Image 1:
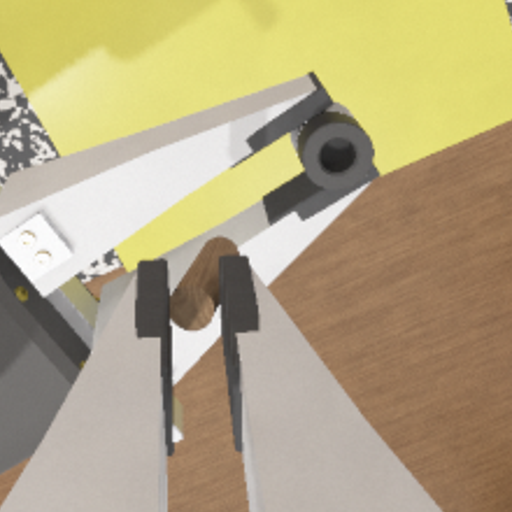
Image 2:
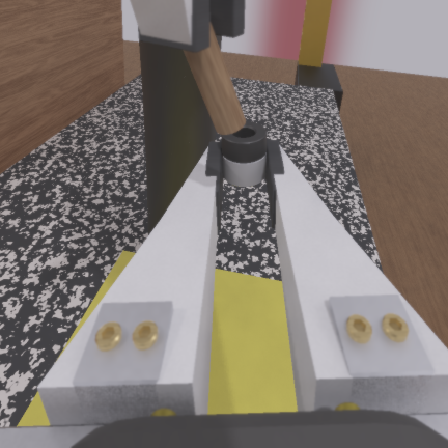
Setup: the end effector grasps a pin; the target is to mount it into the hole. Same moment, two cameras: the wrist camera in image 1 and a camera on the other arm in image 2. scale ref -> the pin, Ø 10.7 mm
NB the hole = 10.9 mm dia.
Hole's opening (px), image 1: x=338, y=156
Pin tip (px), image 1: x=220, y=255
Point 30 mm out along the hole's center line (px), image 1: x=363, y=197
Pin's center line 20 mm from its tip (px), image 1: x=207, y=279
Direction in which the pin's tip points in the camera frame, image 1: [0.21, -0.12, 0.97]
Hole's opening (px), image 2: x=243, y=131
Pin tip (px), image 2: x=230, y=124
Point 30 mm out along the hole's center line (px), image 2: x=242, y=71
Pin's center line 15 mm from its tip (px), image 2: x=216, y=87
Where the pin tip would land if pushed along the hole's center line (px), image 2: x=232, y=186
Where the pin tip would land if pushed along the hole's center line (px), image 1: x=215, y=216
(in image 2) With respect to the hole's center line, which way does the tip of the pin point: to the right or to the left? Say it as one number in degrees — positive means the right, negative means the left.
17
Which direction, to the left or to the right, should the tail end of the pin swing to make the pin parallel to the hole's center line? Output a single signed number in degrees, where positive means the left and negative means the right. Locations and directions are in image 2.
-17
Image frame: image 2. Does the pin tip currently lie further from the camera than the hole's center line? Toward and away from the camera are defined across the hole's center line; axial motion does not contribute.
No
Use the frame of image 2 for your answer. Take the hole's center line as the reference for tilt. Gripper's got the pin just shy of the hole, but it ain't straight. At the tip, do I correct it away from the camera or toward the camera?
Toward
